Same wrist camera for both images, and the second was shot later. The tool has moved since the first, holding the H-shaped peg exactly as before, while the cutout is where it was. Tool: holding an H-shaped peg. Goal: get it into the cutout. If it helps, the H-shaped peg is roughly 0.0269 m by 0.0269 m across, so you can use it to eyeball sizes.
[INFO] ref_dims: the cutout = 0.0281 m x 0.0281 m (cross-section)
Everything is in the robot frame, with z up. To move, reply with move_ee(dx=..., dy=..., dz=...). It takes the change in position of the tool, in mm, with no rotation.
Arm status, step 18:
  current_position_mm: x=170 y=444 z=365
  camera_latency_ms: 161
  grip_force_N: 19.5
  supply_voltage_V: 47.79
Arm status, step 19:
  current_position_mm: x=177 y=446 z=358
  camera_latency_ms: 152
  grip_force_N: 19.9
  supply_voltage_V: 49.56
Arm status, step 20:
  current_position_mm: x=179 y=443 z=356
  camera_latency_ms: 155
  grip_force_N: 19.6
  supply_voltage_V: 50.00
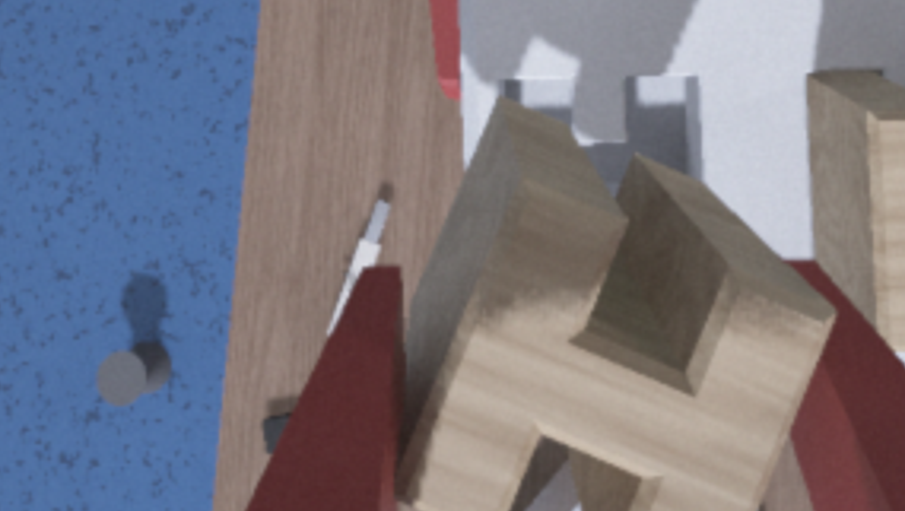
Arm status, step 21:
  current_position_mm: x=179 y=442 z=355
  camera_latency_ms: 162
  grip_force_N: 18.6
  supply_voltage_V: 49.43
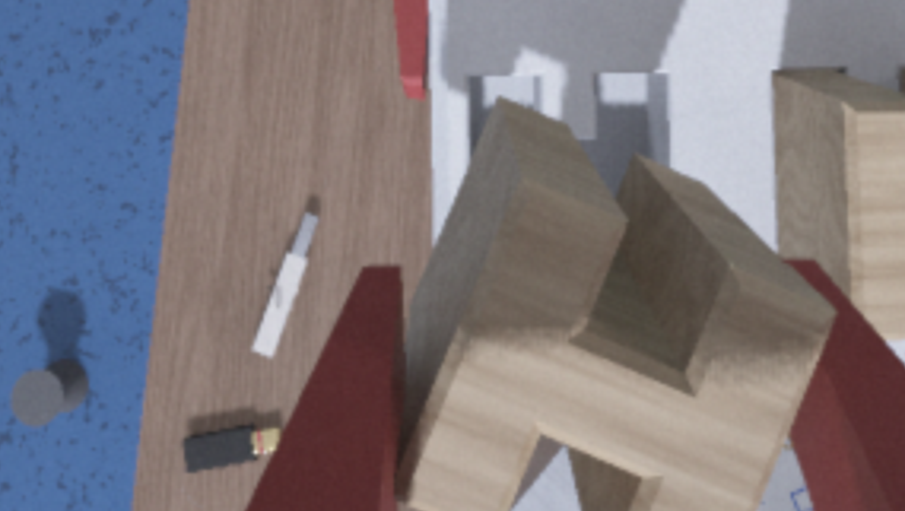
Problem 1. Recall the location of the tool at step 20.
x=179 y=443 z=356
